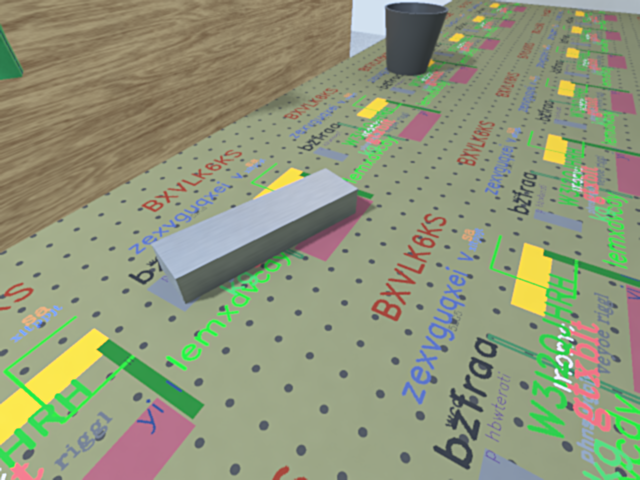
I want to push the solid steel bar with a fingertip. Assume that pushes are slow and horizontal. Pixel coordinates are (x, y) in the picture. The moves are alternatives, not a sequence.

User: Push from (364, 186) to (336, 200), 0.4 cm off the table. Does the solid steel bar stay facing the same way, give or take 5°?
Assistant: Yes

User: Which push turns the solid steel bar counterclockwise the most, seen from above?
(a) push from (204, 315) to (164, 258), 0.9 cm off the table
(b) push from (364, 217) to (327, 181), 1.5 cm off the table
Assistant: (b)

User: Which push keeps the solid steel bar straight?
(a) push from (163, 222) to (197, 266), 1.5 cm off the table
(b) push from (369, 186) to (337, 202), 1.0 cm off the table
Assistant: (b)

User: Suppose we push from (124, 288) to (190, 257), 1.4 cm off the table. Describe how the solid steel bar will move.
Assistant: It slides along with almost no turn.

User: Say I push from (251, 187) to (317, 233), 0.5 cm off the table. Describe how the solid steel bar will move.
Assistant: It slides, and turns clockwise by about 40° (seen from above).

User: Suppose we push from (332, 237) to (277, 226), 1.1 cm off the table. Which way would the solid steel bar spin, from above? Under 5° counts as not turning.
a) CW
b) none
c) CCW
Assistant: c

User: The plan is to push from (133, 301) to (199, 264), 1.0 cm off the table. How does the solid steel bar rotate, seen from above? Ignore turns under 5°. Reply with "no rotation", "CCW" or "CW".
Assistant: no rotation

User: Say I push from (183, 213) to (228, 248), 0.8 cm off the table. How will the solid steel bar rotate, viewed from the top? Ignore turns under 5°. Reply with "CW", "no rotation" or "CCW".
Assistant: CCW

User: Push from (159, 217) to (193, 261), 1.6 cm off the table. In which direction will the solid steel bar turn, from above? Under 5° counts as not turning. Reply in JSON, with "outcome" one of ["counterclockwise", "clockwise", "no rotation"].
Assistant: {"outcome": "counterclockwise"}
